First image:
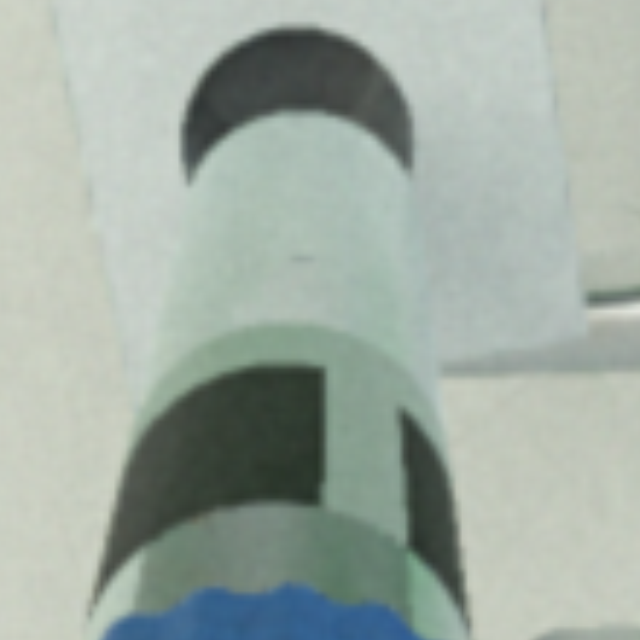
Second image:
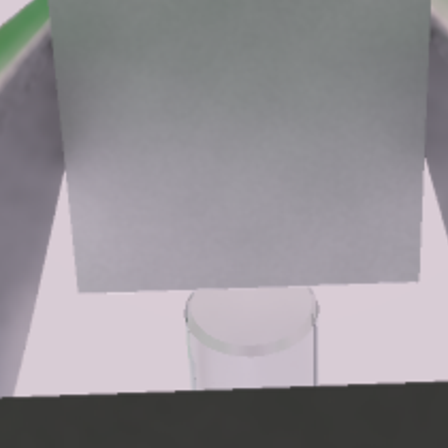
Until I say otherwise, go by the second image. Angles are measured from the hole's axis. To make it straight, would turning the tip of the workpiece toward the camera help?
No
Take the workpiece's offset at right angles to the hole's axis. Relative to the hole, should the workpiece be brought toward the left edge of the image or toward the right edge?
It should be brought toward the left edge.
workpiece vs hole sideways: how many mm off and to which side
2.7 mm, right
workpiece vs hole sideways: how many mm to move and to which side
2.7 mm, left
